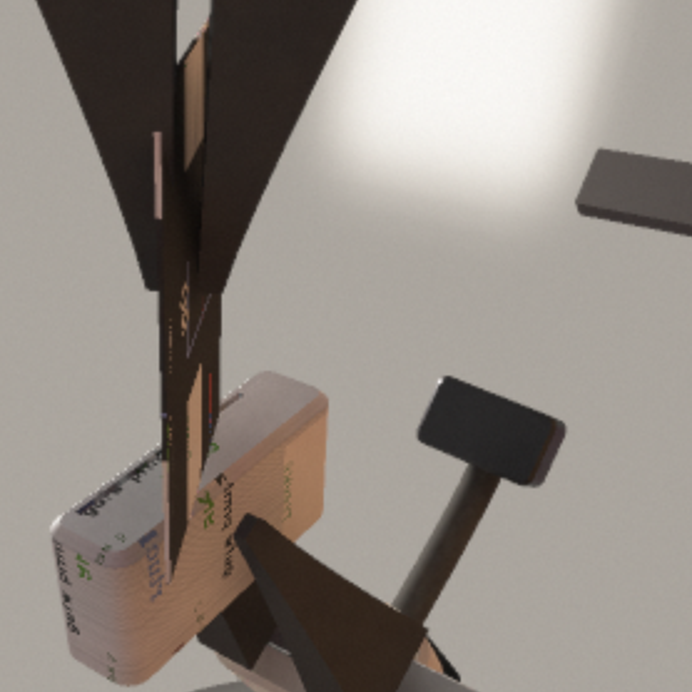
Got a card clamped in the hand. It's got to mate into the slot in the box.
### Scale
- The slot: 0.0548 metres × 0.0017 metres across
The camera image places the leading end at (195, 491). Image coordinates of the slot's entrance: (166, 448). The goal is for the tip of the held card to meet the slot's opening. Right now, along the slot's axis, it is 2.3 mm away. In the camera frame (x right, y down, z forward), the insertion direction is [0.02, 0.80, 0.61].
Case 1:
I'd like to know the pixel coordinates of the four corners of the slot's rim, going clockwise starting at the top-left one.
(76, 510), (236, 393), (242, 396), (83, 513)

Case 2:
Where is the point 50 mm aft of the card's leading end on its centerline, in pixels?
(195, 263)

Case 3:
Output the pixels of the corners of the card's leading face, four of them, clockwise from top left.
(214, 418), (218, 419), (172, 580), (167, 579)

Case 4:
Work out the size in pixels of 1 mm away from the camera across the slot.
2.7

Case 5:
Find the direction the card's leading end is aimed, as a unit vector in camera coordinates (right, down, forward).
[-0.02, 0.78, 0.63]

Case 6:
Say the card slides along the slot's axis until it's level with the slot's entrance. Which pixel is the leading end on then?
(195, 500)

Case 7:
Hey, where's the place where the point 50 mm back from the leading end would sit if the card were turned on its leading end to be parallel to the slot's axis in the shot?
(184, 259)

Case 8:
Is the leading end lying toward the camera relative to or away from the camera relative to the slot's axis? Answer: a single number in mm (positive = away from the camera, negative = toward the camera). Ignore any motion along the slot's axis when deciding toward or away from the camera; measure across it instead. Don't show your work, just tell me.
-18.6

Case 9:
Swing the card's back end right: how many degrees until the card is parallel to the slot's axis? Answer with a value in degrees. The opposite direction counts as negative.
-2

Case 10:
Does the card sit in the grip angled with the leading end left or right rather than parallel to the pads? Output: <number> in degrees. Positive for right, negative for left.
+2

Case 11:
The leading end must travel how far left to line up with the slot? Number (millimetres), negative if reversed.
+5.6

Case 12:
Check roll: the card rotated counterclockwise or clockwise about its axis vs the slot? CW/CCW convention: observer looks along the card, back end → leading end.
Counterclockwise

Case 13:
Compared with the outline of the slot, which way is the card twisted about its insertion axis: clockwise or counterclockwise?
It's twisted counterclockwise.

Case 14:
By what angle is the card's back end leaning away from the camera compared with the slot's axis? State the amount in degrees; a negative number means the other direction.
-2

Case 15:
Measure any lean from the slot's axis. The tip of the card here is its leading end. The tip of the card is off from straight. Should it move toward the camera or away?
toward

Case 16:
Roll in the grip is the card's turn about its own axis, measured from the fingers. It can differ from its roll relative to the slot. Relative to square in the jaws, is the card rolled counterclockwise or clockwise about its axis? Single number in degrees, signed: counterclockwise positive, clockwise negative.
-10

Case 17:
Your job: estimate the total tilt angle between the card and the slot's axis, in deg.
3°
